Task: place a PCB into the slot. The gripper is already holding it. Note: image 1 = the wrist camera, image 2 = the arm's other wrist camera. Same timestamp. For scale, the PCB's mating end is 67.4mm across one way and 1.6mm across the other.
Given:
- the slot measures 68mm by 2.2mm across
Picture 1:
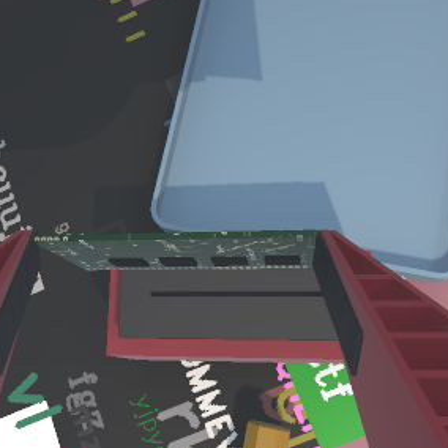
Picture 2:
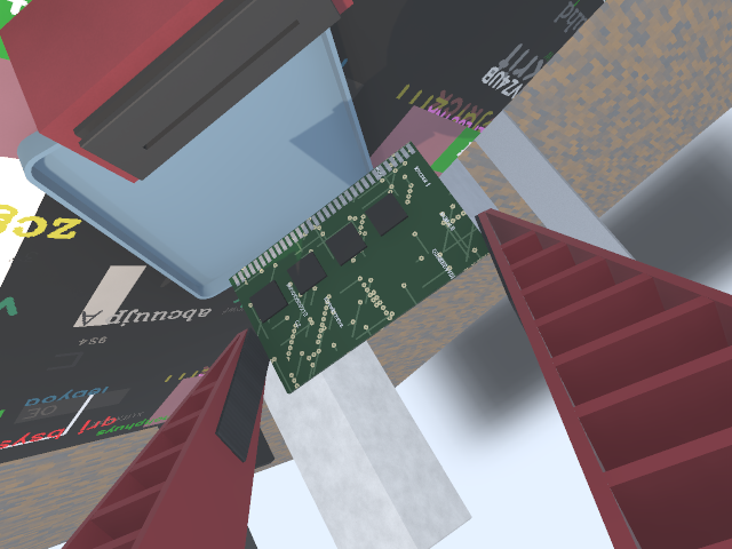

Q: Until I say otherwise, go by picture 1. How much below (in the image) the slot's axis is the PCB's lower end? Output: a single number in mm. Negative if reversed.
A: 0.3
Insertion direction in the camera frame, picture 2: [-0.49, -0.78, 0.38]
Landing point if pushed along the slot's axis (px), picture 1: (220, 295)
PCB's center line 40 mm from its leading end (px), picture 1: (168, 236)
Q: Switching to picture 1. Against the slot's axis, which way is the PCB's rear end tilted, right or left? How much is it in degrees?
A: 0°
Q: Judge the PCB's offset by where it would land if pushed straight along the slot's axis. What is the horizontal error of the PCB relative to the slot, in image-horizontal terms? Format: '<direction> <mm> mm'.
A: left 5.8 mm
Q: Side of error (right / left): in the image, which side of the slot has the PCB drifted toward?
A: Left
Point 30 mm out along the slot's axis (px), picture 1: (226, 282)
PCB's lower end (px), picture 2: (317, 212)
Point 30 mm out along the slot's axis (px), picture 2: (256, 148)
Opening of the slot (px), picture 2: (219, 86)
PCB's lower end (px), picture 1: (195, 266)
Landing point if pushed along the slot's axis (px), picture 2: (231, 75)
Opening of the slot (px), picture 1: (235, 293)
